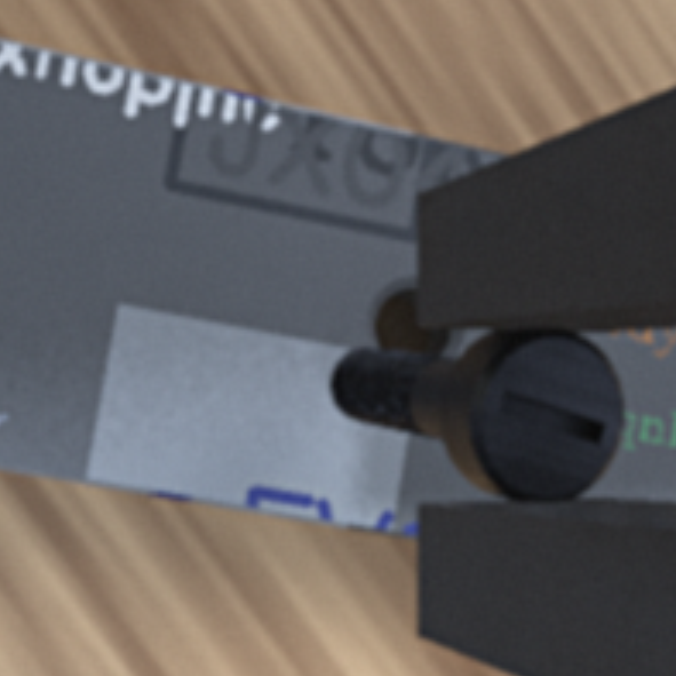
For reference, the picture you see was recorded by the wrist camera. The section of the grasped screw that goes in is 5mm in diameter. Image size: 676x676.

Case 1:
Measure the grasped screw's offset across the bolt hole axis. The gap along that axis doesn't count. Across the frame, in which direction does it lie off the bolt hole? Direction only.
left
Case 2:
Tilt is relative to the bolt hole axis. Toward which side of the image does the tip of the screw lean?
Left
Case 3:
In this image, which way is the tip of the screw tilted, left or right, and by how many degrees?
Left, 12 degrees
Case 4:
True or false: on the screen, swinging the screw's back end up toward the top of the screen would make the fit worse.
False
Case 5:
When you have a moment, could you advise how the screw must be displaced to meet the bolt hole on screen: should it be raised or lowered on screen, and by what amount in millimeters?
Raised, 5 mm
